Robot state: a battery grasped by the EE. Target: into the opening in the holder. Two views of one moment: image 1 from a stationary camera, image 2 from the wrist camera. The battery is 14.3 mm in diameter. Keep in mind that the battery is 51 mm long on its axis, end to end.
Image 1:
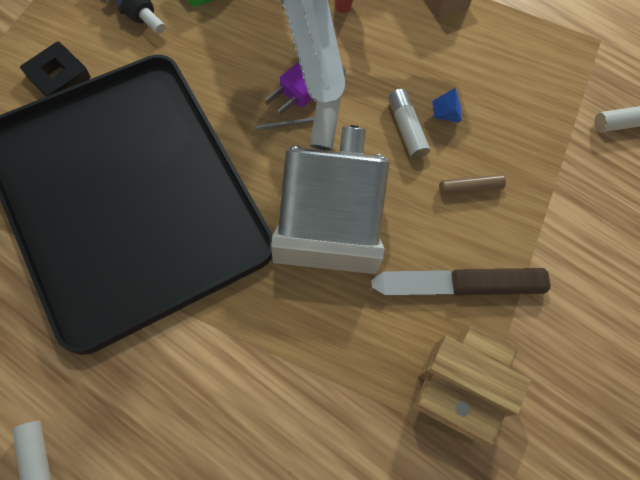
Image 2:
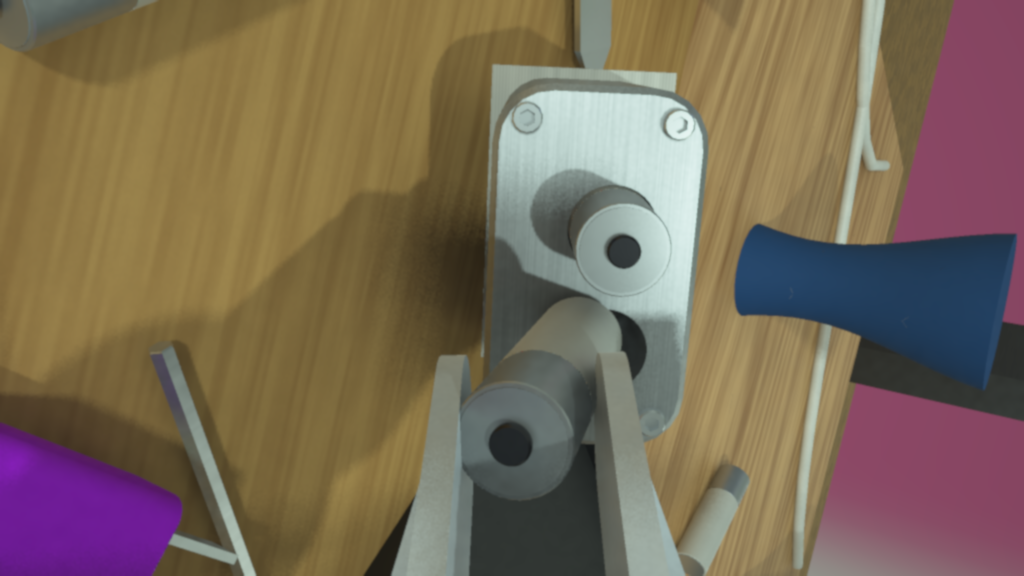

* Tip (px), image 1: (321, 148)
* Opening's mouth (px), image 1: (316, 151)
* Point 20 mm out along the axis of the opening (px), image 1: (319, 117)
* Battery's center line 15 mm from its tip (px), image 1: (325, 123)
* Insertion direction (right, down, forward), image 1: [-0.11, 0.97, 0.20]
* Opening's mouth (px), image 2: (603, 350)
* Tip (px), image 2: (579, 338)
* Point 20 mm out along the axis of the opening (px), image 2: (614, 394)
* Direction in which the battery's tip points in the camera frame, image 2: [0.23, -0.18, 0.96]
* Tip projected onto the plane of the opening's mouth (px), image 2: (578, 334)
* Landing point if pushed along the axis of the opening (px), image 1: (320, 151)
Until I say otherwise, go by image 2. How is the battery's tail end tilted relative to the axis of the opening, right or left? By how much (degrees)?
11° left
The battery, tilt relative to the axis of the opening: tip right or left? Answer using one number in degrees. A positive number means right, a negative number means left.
11
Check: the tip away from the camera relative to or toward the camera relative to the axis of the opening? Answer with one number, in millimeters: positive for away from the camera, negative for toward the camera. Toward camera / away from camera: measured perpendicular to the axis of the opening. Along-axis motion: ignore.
-3.8
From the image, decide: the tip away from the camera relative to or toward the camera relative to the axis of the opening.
Toward
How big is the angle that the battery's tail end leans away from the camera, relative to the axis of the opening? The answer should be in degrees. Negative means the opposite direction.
-7
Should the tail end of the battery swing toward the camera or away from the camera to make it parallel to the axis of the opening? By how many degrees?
7° away
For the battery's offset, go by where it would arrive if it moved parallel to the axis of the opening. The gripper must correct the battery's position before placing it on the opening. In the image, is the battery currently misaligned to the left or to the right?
To the left
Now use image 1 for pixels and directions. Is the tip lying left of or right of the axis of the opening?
Right
